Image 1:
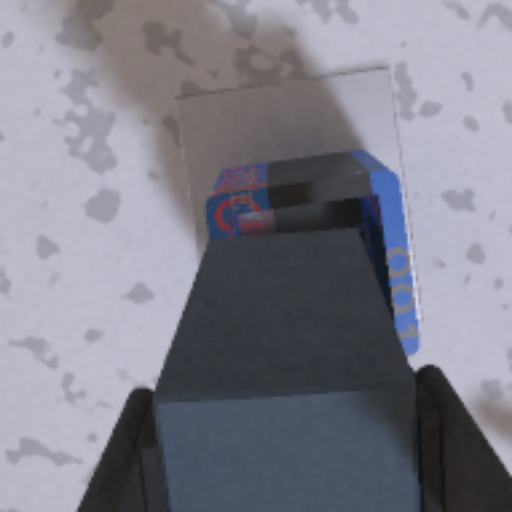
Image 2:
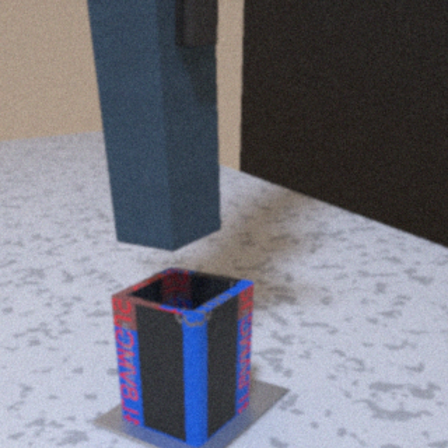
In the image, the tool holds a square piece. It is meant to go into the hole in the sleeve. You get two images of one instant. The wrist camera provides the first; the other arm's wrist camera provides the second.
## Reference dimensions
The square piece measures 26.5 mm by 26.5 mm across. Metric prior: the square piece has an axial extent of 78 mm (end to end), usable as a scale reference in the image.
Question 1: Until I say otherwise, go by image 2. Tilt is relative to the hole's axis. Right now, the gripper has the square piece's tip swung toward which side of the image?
Right
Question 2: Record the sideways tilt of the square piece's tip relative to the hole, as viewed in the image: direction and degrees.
Right, 2°
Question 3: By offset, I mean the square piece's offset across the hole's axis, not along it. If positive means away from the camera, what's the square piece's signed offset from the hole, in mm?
+3 mm
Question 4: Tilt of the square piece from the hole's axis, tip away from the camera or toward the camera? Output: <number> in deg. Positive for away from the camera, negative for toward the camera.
+1
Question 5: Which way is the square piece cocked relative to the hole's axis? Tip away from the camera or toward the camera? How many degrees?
away, 1°
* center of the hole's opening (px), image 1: (314, 278)
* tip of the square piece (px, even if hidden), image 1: (288, 303)
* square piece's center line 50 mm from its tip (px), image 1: (290, 407)
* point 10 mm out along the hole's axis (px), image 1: (316, 289)
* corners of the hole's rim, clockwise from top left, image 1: (228, 215), (378, 193), (397, 337), (250, 358)
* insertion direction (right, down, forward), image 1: [0.00, 0.02, 1.00]
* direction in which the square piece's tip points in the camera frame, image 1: [0.01, -0.02, 1.00]
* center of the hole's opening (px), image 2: (182, 289)
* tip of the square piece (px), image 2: (168, 236)
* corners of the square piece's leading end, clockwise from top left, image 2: (119, 242), (165, 223), (218, 230), (173, 251)
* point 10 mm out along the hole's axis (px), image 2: (182, 262)
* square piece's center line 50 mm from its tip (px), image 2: (156, 75)
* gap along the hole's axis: 19 mm
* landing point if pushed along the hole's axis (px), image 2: (170, 286)
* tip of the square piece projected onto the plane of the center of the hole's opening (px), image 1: (286, 281)
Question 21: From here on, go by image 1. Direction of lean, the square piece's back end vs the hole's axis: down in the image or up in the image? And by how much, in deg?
down, 2°
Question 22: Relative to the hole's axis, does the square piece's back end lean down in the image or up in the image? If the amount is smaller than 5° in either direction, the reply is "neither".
neither
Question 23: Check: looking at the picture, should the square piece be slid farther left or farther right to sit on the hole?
Farther right
